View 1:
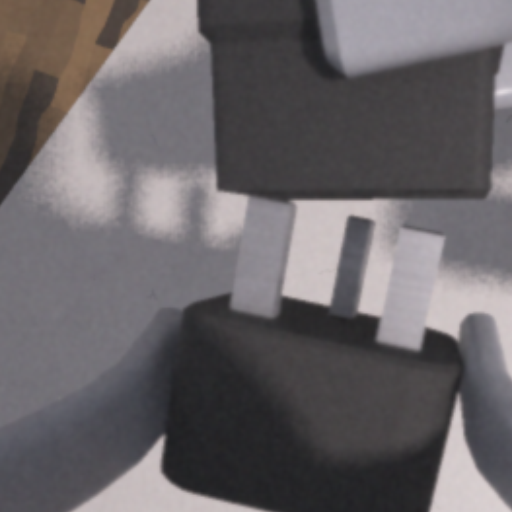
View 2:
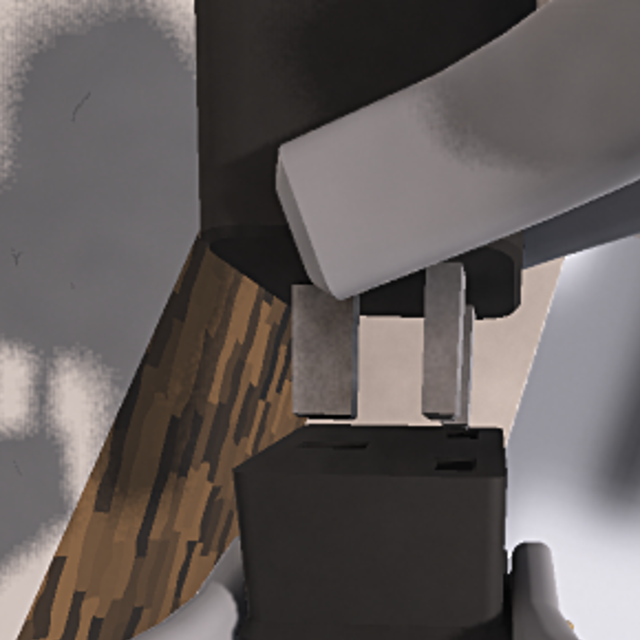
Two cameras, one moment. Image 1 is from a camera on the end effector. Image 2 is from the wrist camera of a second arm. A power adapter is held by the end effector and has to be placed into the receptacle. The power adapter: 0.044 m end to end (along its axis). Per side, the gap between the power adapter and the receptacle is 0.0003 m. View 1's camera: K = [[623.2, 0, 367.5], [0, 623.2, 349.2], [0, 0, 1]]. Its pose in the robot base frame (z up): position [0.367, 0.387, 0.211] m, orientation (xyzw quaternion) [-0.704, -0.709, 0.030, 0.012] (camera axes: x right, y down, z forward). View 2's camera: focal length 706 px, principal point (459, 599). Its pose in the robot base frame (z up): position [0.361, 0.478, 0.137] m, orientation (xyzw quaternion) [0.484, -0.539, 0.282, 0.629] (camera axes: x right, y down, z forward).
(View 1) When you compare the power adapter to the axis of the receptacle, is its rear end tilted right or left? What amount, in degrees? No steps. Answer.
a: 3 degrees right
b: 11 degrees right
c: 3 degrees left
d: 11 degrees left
d
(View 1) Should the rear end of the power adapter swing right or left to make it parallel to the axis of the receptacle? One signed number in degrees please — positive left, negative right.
-11
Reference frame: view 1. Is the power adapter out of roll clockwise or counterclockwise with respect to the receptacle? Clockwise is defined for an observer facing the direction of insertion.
clockwise
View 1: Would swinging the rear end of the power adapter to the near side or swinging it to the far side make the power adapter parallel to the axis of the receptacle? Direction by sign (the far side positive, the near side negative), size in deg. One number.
0
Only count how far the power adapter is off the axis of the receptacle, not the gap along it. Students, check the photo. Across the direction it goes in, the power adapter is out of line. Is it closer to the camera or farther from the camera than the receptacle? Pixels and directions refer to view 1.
Farther
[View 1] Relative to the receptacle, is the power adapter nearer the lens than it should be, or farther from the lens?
Farther
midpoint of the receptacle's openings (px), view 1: (365, 195)
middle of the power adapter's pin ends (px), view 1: (356, 215)
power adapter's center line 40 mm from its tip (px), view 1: (310, 451)
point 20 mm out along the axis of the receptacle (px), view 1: (365, 323)
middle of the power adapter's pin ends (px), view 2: (379, 421)
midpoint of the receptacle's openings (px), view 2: (388, 445)
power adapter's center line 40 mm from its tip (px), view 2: (387, 93)
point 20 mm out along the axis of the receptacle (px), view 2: (384, 285)
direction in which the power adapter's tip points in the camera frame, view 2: [-0.04, 0.98, 0.19]
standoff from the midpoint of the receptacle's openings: 3.0 mm
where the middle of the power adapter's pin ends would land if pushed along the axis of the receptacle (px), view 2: (380, 443)
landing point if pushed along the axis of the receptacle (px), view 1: (356, 196)
